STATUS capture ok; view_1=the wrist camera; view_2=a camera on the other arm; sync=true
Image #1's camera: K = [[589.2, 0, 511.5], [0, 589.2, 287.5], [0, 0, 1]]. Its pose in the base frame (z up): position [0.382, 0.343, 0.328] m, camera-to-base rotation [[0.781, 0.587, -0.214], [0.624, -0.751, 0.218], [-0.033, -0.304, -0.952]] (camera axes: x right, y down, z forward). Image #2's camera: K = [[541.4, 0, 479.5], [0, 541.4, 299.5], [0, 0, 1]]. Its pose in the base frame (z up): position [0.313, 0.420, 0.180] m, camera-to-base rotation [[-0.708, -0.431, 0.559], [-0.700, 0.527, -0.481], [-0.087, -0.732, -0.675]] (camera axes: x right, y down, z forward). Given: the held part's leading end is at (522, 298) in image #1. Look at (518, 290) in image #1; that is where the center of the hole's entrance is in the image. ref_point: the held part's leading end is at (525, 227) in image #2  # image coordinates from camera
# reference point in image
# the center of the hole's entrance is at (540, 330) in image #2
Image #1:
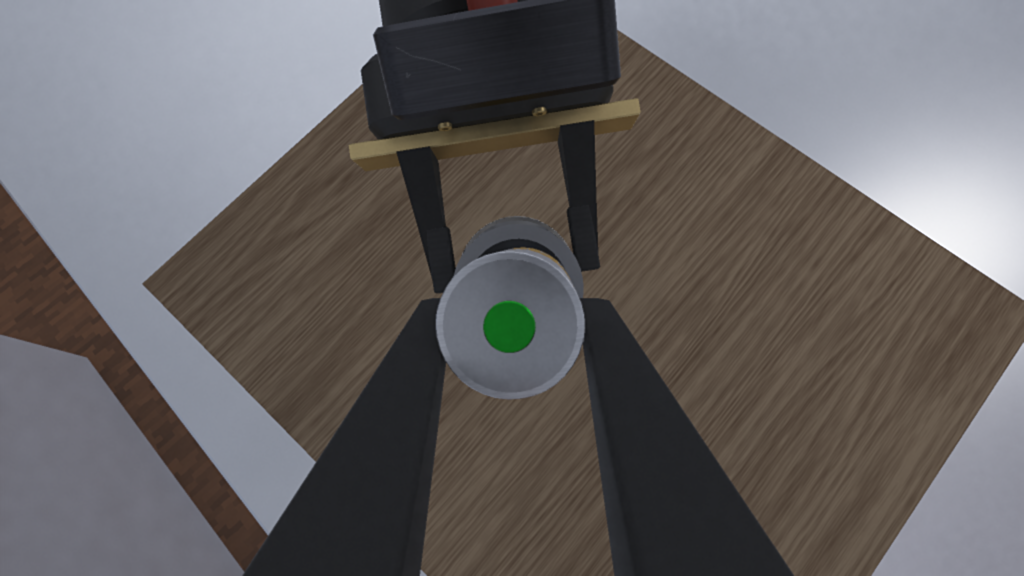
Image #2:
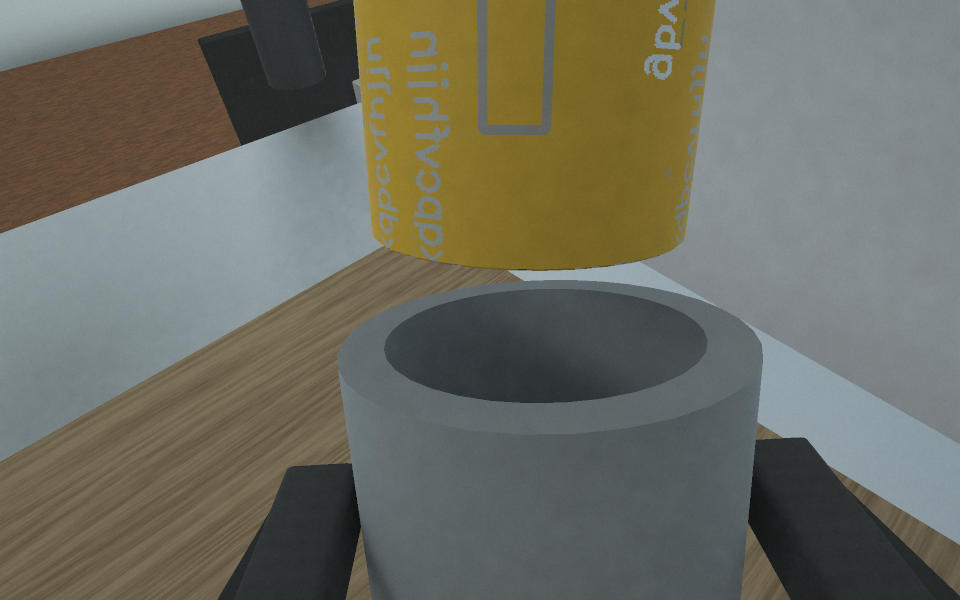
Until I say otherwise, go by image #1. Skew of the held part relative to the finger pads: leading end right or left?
right
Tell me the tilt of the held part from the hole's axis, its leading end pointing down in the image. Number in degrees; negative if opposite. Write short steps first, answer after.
Leading end at (522, 298)
50 mm back along its center line: (512, 319)
If it were straight, that would be at (526, 333)
The difference has a component of 13.2 px up in the image
At about 4.1 px/mm, that's 13.2 / 4.1 = 3.2 mm
Its tail end leans asin(3.2 / 50) = 4° that way, so its leading end points down in the image
Answer: +4
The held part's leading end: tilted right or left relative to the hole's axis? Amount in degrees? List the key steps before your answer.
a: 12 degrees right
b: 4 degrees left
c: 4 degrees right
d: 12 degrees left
Leading end at (522, 298)
50 mm back along its center line: (512, 319)
If it were straight, that would be at (526, 333)
The difference has a component of 13.5 px left
At about 4.18 px/mm, that's 13.5 / 4.18 = 3.2 mm
Its tail end leans asin(3.2 / 50) = 4° that way, so its leading end points right
Answer: c
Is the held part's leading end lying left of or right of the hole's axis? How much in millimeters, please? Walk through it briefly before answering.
Leading end at (522, 298), hole at (518, 290)
Gap along the axis ≈ 11.6 mm
Pushed straight in, it lands at (521, 293)
Its miss has a component of 3.9 px right
Scale that way ≈ 2.92 px/mm
Offset = 3.9 / 2.92 = 1.3 mm
Answer: right, 1.3 mm
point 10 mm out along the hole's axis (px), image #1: (518, 294)
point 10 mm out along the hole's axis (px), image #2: (537, 243)
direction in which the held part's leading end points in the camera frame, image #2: [0.01, 0.94, 0.35]
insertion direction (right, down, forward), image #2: [0.06, 0.96, 0.28]
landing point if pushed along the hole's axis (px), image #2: (528, 327)
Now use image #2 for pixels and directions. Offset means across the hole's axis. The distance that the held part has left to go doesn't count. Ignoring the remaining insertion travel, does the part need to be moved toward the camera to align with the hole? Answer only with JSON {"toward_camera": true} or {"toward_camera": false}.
{"toward_camera": true}
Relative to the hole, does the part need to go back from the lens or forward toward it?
Forward toward the lens, 1.2 mm.
